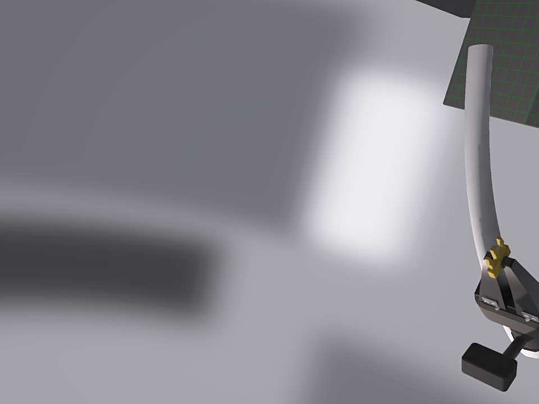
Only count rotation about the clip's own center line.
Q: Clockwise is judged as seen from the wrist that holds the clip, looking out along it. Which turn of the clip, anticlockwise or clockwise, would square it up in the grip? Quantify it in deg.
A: 4.7 deg clockwise
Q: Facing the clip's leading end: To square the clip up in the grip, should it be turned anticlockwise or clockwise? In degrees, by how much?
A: 4.7 deg anticlockwise
